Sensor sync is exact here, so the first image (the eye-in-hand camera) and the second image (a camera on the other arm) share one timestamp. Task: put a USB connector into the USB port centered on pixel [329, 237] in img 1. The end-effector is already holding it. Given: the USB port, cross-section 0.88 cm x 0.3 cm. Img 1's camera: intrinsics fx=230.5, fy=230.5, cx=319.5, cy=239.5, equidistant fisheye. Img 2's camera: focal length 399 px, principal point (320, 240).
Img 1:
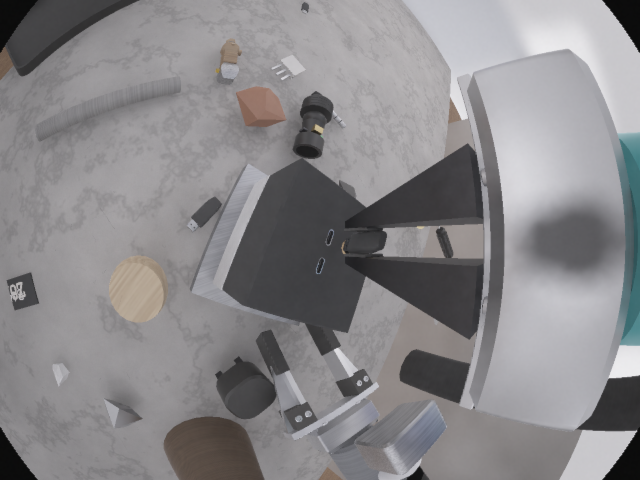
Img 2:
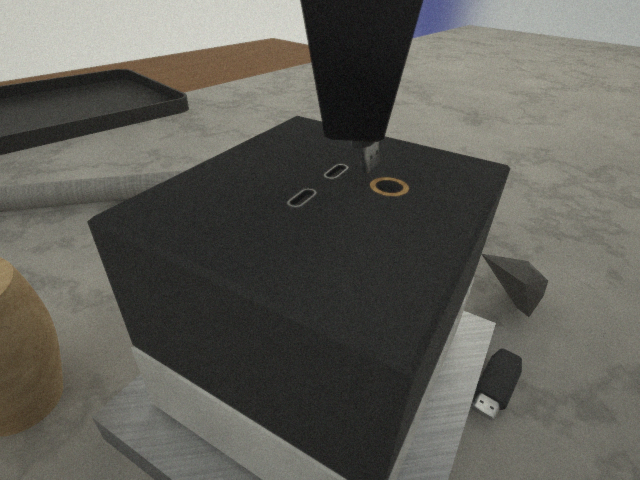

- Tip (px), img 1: (345, 244)
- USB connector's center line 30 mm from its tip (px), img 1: (379, 240)
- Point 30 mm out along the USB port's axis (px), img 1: (370, 236)
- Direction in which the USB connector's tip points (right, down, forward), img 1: [-0.44, 0.07, 0.90]
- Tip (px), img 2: (370, 167)
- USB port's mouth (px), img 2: (336, 171)
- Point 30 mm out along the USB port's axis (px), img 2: (343, 51)
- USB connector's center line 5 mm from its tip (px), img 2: (368, 148)
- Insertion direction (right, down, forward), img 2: [-0.03, 0.81, 0.59]
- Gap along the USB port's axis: 4 mm
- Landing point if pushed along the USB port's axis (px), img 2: (369, 180)
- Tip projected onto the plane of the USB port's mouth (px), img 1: (341, 244)

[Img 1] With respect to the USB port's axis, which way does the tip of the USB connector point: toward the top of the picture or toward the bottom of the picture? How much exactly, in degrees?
Down, 4 deg

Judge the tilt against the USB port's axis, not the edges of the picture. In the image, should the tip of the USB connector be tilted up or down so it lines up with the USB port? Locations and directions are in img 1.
up

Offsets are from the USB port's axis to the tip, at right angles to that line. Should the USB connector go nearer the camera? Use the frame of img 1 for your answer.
Yes

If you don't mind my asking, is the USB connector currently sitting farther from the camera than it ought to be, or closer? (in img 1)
farther

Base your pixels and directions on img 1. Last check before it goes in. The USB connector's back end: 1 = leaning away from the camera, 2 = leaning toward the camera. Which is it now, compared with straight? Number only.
2

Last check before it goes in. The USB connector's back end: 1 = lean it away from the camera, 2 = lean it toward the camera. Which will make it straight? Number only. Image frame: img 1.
1

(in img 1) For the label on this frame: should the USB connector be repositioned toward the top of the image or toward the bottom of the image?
Top

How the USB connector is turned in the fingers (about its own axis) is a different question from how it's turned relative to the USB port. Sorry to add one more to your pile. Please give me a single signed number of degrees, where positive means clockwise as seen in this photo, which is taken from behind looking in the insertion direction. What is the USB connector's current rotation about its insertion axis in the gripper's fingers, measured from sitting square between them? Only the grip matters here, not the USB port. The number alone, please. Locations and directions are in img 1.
23

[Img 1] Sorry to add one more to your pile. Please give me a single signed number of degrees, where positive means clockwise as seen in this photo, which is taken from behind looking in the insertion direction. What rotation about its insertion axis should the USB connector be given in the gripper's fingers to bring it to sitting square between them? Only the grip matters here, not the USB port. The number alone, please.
-23

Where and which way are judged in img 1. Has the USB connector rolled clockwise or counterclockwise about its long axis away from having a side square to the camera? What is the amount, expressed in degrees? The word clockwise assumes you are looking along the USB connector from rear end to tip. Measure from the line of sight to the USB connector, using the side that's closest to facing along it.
Clockwise, 28 deg

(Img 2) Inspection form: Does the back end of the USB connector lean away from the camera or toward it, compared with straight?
The back end leans 4° away from the camera.

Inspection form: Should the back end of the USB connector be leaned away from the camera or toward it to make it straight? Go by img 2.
The back end should be leaned 4° toward the camera.
